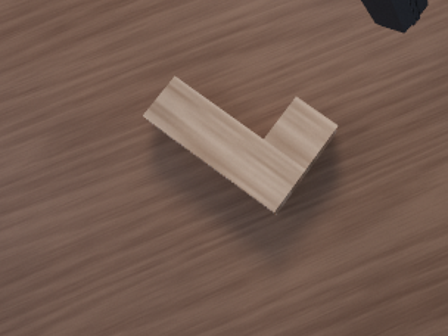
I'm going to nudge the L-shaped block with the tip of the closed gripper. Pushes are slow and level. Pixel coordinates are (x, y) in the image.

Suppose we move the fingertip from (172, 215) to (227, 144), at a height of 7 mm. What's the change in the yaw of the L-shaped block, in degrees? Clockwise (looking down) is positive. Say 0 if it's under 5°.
15
